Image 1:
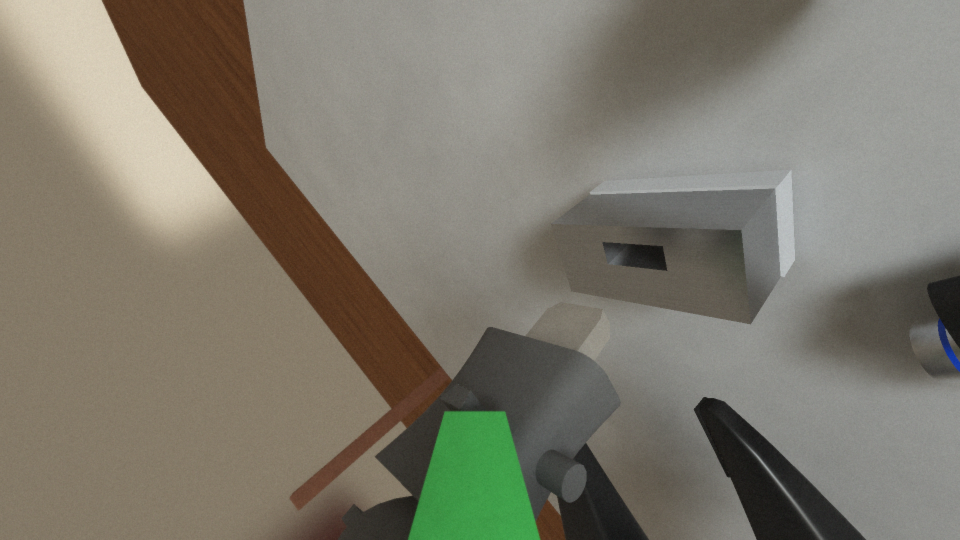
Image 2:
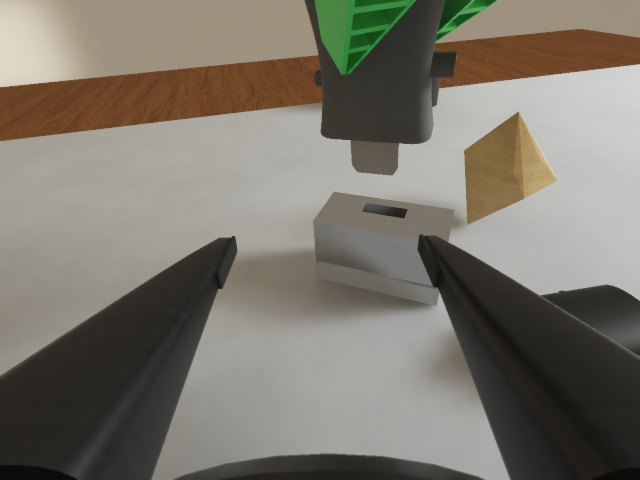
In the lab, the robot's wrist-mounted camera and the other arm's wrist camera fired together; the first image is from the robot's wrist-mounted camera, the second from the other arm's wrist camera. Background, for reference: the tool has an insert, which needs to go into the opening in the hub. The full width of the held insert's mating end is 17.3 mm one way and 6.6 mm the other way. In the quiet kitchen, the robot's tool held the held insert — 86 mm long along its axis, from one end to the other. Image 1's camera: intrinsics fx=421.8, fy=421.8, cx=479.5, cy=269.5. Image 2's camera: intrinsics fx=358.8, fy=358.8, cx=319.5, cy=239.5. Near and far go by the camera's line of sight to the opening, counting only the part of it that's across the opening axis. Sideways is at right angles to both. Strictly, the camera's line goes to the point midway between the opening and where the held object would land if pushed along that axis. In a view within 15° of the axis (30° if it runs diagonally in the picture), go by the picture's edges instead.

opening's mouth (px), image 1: (633, 255)
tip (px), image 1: (584, 312)
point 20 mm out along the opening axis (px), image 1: (593, 295)
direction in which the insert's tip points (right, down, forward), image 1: [0.63, -0.65, 0.43]
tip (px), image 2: (376, 170)
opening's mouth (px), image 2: (384, 210)
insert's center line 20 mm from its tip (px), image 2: (376, 122)
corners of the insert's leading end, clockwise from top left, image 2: (360, 164), (394, 167), (392, 175), (357, 172)
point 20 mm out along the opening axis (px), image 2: (387, 167)
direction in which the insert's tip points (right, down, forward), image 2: [0.12, 0.69, 0.72]
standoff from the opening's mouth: 21.2 mm
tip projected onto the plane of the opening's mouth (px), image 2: (374, 215)
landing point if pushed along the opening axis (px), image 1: (626, 271)
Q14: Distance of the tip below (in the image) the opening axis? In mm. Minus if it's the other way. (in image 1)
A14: +1.6
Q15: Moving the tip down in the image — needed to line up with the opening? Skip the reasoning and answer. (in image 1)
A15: no
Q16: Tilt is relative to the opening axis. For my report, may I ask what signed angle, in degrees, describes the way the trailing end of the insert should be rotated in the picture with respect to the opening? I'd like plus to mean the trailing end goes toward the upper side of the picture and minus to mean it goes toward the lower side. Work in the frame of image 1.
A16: +7°
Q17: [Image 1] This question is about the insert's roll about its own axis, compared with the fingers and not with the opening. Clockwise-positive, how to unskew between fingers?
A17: +32°
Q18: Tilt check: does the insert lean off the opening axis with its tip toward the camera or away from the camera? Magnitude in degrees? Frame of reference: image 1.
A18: 7 deg toward
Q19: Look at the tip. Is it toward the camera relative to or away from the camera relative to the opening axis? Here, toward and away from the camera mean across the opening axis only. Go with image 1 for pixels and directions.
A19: away
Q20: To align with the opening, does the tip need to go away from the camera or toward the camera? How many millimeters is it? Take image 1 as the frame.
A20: 6.2 mm toward
